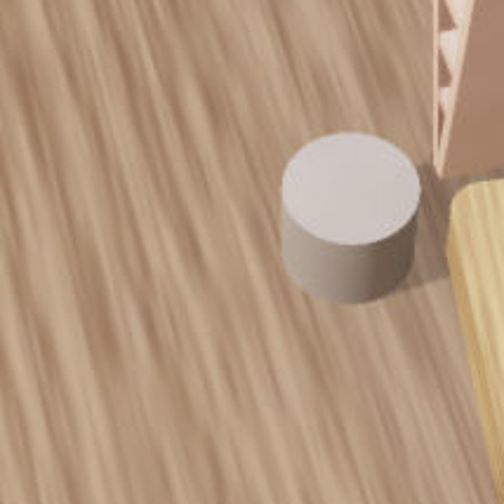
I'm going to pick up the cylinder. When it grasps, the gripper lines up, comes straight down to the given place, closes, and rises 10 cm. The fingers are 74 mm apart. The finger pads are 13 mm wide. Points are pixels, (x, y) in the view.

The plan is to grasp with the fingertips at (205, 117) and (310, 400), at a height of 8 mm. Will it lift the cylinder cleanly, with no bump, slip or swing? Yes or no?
No
